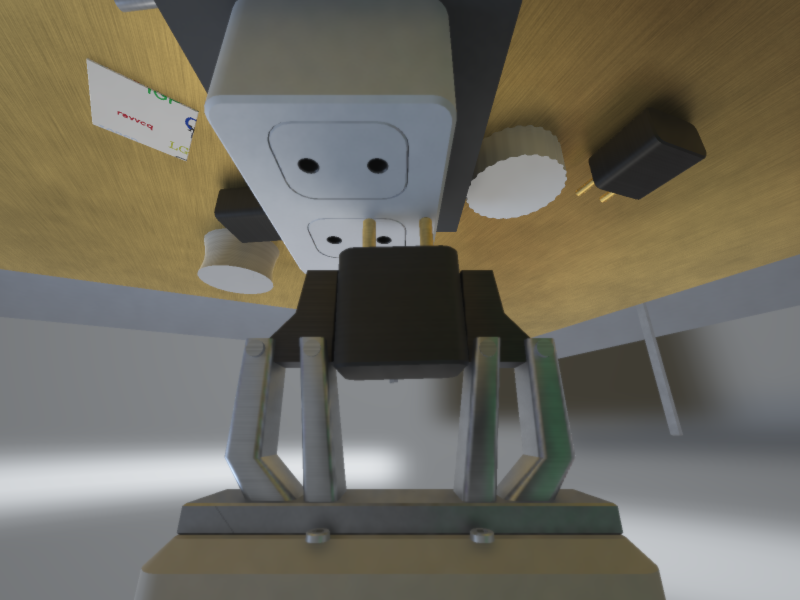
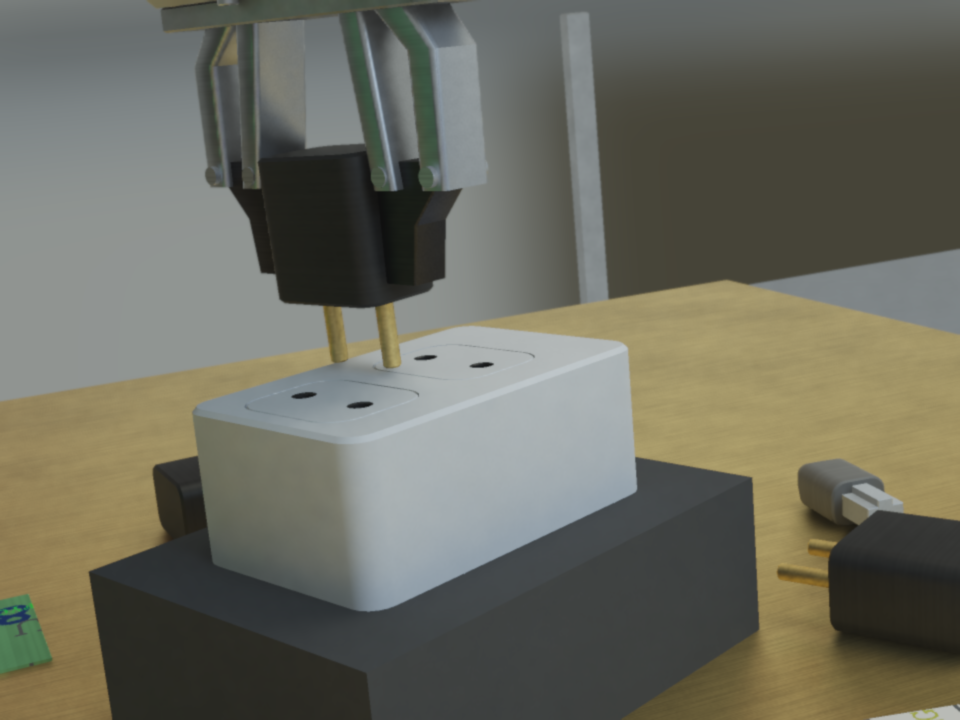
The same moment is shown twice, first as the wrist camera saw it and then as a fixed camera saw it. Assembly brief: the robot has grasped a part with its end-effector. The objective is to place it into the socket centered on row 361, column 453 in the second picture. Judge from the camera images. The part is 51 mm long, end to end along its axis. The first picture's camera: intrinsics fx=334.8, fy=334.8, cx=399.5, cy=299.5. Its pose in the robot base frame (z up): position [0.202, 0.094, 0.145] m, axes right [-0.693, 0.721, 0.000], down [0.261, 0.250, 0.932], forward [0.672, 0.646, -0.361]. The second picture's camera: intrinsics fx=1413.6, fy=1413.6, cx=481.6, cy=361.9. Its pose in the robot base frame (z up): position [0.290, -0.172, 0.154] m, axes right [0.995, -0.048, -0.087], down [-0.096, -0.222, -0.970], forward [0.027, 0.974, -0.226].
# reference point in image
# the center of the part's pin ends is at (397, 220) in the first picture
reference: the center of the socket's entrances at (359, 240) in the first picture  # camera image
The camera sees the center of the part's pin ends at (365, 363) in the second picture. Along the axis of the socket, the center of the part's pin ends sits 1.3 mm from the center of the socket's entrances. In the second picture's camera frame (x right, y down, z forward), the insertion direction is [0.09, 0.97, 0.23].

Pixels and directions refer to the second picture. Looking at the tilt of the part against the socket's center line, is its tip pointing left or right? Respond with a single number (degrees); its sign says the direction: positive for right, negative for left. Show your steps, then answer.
Tip at (365, 363)
50 mm back along its center line: (335, 155)
If it were straight, that would be at (343, 154)
The difference has a component of 7.6 px left
At about 4.32 px/mm, that's 7.6 / 4.32 = 1.8 mm
Its rear end leans asin(1.8 / 50) = 2° that way, so its tip points right
Answer: 2
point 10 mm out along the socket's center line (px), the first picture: (357, 263)
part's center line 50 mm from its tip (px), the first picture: (401, 367)
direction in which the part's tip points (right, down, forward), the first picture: [-0.02, -0.92, 0.38]
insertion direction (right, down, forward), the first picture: [0.00, -0.93, 0.36]
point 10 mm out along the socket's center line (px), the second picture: (449, 320)
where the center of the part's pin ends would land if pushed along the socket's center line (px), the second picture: (366, 369)
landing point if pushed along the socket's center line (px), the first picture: (397, 217)
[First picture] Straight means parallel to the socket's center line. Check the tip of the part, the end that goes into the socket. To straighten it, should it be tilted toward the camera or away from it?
Toward the camera
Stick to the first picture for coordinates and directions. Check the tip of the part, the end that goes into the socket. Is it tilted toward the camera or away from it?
Away from it
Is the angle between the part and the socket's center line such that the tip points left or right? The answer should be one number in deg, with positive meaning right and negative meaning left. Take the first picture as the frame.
-1
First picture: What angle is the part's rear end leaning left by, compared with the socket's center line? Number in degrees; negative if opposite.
-1
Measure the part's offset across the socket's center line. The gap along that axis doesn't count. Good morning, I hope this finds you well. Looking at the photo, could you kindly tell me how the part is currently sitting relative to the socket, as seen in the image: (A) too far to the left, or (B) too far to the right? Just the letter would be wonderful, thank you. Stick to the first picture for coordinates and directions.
B
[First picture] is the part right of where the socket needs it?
yes
